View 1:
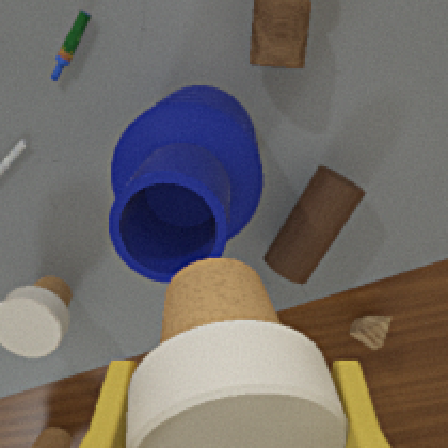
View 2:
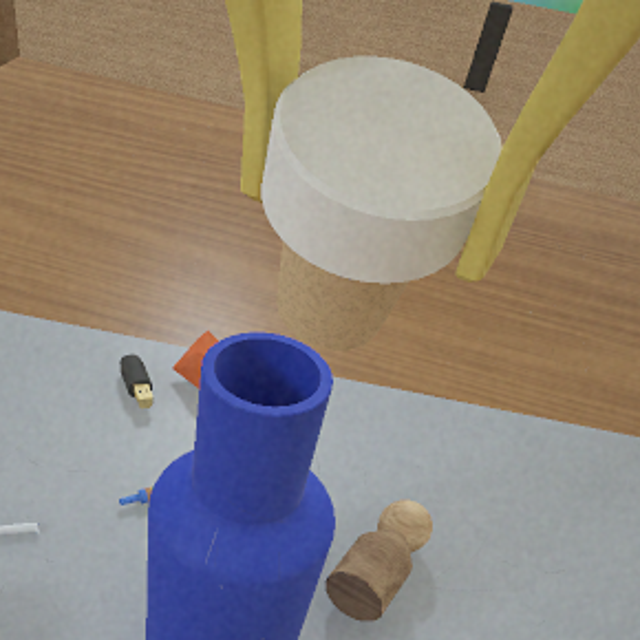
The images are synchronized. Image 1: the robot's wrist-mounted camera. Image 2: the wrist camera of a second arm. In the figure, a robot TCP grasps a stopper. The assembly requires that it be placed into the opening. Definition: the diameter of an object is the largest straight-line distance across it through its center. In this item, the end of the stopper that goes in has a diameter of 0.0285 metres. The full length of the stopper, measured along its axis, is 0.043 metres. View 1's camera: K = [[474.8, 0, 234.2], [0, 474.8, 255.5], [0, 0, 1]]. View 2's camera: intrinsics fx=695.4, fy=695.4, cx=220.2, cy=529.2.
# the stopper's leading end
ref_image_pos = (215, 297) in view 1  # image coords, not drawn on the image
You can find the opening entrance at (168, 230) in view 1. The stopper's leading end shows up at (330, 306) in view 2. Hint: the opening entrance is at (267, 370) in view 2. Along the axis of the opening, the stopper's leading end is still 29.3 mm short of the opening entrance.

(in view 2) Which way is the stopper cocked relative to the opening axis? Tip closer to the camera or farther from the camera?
farther
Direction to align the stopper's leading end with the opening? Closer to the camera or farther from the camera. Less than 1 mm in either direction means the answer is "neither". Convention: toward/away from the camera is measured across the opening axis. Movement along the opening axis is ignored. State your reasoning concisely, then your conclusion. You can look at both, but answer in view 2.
View 2: tip at (330, 306), opening at (267, 370)
View 1: tip at (215, 297), opening at (168, 230)
Let g be the gap along the axis, d the offset away from view 2's camera, and s the offset to the right in view 2
s ≈ 11.9 mm
In view 2 it looks 16.3 mm out along the axis: 0.8 g + 0.6 d - 0.02 s = 16.3
In view 1 it looks 11.4 mm out along the axis: 0.38 g - 0.68 d - 0.63 s = 11.4
Solving: g = 29.3 mm, d = -11.4 mm
Answer: farther
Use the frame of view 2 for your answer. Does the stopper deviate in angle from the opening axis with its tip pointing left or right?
left
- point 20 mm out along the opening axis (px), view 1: (158, 257)
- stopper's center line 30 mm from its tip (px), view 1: (230, 398)
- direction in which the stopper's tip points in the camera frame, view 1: [-0.14, -0.60, 0.79]
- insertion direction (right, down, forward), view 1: [0.01, -0.40, 0.92]
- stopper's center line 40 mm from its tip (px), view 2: (385, 146)
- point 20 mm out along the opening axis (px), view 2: (279, 305)
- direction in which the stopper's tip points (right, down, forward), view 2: [-0.09, 0.40, 0.91]
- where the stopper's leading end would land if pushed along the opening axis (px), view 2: (306, 406)
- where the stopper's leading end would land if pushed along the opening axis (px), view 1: (219, 250)
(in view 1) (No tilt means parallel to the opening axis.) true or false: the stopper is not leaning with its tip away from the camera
true
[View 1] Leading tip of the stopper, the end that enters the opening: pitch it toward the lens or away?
Away
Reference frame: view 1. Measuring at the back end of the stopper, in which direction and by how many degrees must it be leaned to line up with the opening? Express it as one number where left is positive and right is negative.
+11°
